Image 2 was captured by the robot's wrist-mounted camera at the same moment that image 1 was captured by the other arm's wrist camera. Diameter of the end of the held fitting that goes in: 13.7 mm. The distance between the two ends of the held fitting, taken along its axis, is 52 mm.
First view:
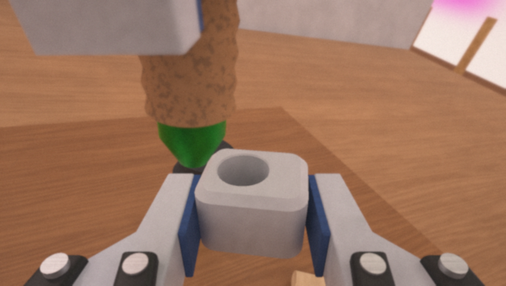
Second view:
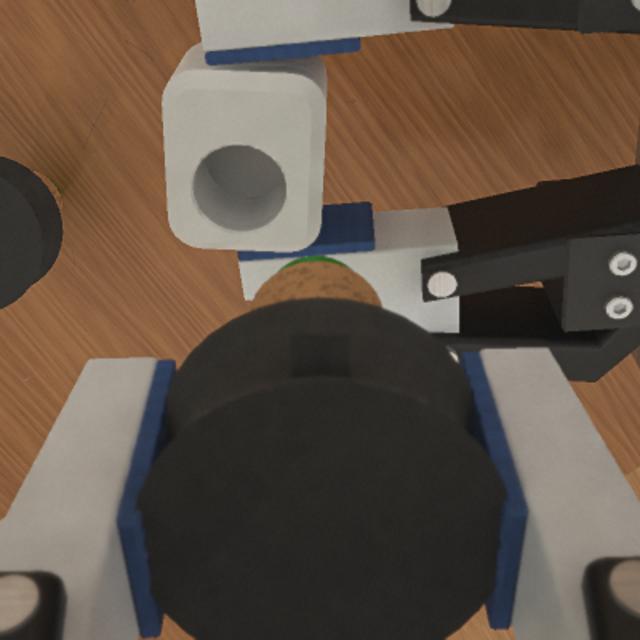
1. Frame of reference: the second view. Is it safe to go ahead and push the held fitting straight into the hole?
Not yet. Tilt the held fitting's back end 5 degrees to the far side, pivoting on its tip. Shift the held fitting 12.6 mm left and 7.7 mm to the near side. Then guide it straight in.
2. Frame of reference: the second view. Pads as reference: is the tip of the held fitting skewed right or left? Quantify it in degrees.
0 degrees
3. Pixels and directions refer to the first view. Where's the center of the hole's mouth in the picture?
(243, 168)
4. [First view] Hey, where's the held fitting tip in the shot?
(194, 158)
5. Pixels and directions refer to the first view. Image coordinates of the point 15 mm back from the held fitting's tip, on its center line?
(191, 96)
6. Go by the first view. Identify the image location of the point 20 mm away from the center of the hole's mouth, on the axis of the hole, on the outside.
(241, 99)
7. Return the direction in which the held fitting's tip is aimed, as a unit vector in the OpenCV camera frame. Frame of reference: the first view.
[-0.07, 0.83, 0.55]
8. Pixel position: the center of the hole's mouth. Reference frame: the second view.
(239, 190)
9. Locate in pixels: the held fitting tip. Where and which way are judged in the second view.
(315, 279)
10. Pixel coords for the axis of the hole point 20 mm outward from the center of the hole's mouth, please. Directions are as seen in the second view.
(224, 253)
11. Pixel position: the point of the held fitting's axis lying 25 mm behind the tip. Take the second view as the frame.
(317, 372)
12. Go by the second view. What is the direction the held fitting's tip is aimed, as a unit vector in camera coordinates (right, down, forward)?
[-0.01, -0.41, 0.91]
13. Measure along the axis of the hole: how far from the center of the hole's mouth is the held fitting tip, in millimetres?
10.3 mm
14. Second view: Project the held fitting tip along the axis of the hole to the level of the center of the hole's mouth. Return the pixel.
(316, 246)
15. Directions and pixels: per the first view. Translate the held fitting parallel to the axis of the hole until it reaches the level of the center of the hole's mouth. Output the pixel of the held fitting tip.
(198, 194)
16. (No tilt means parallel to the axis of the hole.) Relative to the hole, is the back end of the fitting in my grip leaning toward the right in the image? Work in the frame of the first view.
Yes
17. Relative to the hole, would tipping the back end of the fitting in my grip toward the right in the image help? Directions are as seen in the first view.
No
